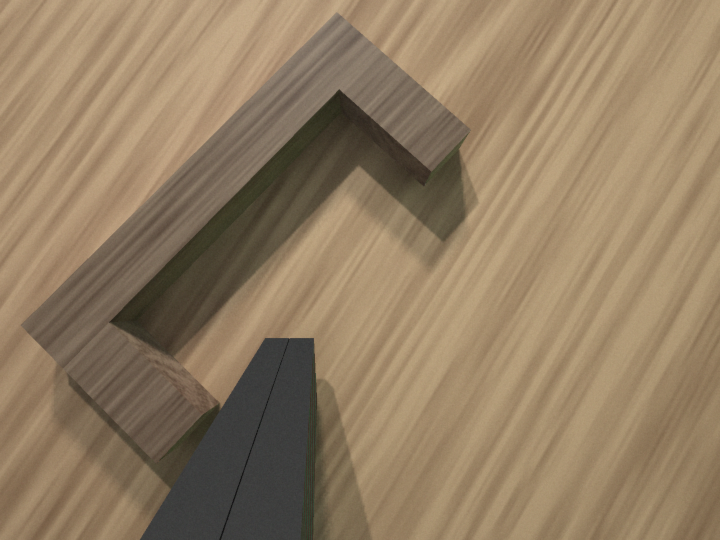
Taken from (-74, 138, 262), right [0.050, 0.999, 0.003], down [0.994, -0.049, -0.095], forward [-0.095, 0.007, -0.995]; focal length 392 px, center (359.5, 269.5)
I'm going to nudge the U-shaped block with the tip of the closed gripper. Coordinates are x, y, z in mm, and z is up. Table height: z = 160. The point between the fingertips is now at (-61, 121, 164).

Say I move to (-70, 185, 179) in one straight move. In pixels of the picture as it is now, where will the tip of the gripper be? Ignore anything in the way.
(582, 315)

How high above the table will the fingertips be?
19 mm

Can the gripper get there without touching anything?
Yes.

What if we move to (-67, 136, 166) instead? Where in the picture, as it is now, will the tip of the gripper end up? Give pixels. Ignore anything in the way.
(351, 336)
